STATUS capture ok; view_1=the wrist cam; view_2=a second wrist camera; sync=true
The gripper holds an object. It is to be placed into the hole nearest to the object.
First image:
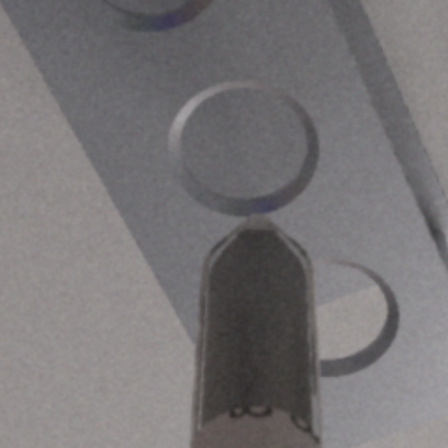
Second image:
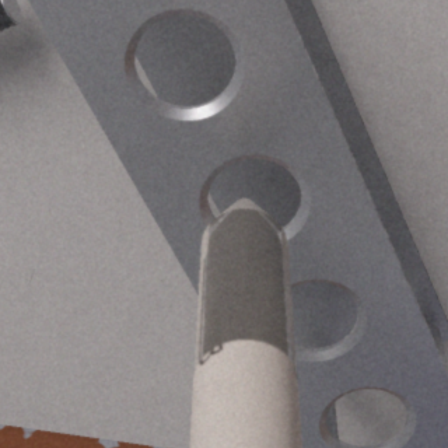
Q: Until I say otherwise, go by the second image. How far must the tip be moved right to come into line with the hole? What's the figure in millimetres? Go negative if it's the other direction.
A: +2
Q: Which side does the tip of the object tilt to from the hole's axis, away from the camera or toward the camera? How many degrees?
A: 1.5 deg away
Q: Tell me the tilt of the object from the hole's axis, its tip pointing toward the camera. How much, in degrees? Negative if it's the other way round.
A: -1.5
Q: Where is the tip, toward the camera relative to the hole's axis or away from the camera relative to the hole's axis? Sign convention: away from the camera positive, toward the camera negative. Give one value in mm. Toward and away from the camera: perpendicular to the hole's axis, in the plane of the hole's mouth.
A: -7
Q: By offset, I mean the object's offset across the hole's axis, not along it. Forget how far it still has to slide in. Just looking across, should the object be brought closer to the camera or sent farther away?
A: farther away
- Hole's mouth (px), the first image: (243, 150)
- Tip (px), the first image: (258, 225)
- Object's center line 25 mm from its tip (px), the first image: (257, 317)
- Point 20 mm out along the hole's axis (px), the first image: (241, 211)
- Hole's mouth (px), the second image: (254, 203)
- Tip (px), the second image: (244, 207)
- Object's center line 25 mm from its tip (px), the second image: (244, 275)
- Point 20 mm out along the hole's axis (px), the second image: (256, 255)
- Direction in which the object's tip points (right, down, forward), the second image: [0.00, -0.54, 0.84]
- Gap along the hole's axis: 12 mm
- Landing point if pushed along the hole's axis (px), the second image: (244, 176)
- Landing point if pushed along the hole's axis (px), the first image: (258, 187)
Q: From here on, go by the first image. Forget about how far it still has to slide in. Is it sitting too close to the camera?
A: No
